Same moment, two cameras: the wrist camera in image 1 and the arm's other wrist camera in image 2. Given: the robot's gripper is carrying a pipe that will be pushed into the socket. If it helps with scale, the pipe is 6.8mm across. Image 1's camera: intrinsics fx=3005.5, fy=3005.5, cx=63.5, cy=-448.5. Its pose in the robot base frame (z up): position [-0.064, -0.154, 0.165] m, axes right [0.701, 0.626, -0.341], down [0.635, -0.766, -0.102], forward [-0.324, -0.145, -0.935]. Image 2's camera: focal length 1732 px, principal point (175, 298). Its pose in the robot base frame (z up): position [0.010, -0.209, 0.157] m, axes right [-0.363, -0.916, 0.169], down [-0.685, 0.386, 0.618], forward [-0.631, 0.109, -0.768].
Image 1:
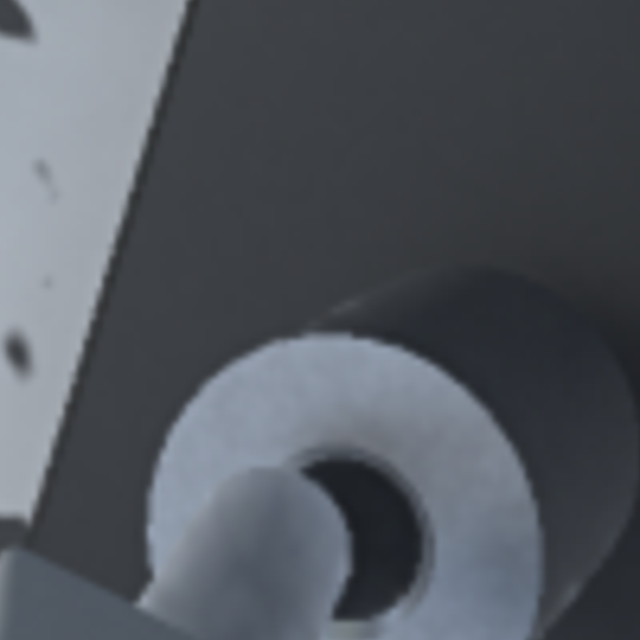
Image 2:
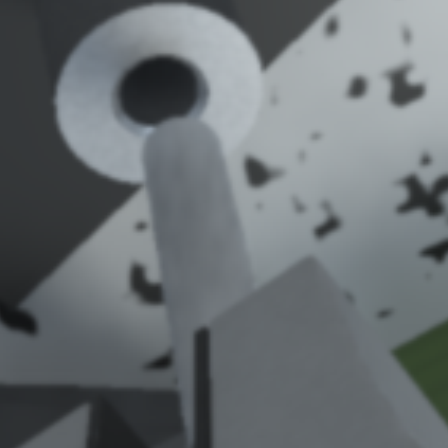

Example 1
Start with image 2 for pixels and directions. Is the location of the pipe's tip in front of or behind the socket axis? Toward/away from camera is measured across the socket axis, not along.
behind

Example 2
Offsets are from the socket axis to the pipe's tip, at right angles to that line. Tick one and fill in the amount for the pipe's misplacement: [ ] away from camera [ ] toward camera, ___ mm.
Away from camera, 2 mm

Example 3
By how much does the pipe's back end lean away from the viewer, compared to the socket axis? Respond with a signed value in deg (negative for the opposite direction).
-8

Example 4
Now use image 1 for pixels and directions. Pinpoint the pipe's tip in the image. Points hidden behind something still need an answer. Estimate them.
(270, 547)

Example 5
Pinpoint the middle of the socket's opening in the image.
(340, 543)

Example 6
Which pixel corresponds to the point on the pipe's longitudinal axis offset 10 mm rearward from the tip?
(230, 622)

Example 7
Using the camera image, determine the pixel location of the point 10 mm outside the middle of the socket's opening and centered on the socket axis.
(278, 593)

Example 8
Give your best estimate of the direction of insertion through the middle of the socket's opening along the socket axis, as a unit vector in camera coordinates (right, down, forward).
[0.34, 0.10, 0.93]

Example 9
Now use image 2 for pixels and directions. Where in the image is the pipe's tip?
(181, 153)

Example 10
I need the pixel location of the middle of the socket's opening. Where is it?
(160, 97)

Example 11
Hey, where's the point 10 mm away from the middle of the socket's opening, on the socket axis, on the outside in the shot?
(180, 162)

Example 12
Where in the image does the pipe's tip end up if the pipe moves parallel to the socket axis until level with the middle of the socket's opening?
(168, 111)

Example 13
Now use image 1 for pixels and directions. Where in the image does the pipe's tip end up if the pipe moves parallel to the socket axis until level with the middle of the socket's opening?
(311, 517)

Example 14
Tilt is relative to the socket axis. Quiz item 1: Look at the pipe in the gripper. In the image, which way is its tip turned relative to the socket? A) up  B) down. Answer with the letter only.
A

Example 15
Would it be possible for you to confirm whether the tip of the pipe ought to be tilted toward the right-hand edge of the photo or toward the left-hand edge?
It ought to be tilted toward the right-hand edge.

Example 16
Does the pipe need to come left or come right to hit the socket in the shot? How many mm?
Right, 1 mm
